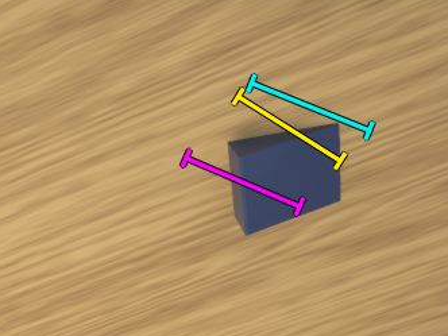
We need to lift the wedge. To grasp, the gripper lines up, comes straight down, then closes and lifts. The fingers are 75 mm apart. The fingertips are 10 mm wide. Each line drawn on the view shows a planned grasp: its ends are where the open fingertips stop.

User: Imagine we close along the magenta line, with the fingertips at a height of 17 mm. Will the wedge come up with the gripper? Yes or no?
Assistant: No
